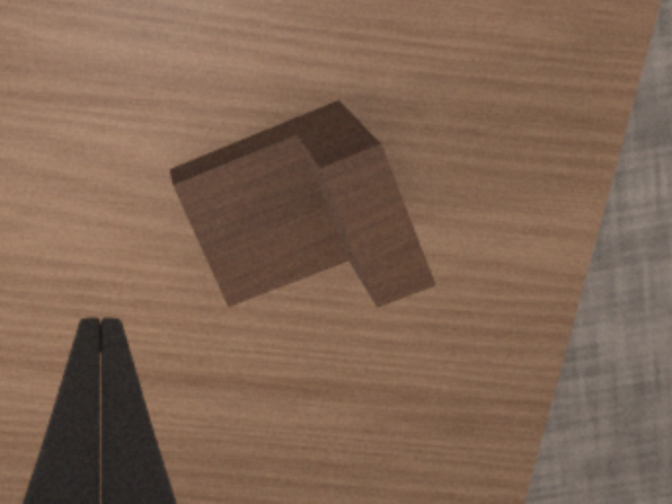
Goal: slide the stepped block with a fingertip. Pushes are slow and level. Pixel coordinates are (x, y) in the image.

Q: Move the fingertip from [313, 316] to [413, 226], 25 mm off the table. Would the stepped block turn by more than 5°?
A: Yes
